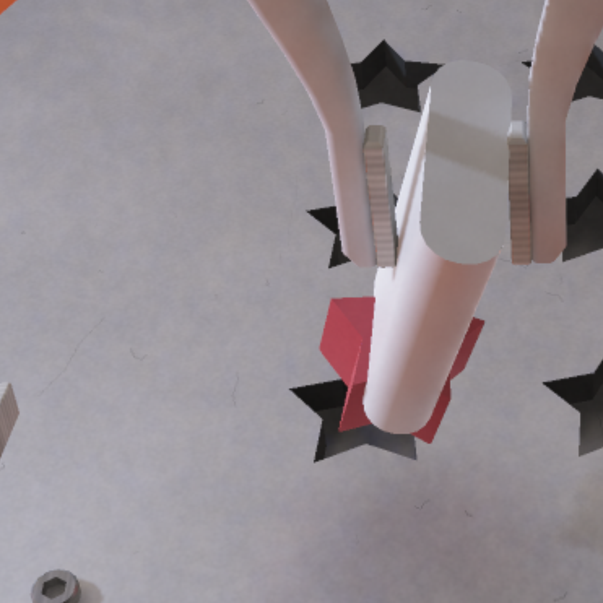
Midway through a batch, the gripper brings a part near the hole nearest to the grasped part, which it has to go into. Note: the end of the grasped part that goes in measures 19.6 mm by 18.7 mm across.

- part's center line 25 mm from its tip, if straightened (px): (375, 247)
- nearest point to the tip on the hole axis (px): (359, 337)
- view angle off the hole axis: 40°
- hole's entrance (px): (367, 406)
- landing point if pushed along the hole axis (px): (395, 452)
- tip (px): (389, 383)

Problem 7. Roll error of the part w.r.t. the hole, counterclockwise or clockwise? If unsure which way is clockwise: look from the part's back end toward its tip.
clockwise

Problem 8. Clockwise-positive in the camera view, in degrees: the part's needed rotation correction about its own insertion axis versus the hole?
-3°
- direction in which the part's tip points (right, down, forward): [-0.18, 0.47, 0.87]
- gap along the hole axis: 14.8 mm

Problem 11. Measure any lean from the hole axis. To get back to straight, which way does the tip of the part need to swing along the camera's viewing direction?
Toward the camera

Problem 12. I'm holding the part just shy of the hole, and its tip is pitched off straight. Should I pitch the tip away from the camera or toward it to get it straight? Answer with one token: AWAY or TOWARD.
TOWARD

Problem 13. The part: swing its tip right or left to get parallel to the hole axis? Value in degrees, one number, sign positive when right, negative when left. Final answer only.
11

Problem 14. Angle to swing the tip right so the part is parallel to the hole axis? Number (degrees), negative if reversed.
11

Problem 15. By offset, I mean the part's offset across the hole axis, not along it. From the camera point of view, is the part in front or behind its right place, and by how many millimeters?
In front, 8.9 mm

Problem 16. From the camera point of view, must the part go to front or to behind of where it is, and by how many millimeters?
To behind, 8.9 mm

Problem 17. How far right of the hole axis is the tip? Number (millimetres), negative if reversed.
3.3

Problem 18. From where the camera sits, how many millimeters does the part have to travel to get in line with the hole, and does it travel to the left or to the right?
3.3 mm, to the left
